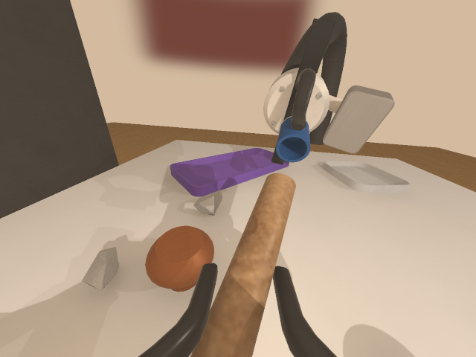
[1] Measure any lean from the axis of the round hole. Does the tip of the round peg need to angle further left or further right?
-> Further left

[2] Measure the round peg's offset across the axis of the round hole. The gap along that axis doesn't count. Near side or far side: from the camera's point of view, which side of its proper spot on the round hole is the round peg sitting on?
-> Far side

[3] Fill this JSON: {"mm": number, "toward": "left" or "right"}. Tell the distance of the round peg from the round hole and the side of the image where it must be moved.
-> {"mm": 5, "toward": "right"}

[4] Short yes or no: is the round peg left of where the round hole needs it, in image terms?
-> Yes

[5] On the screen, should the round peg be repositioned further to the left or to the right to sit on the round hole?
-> It should be repositioned further to the right.

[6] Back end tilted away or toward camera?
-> away

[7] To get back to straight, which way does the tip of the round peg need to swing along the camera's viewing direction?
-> Away from the camera
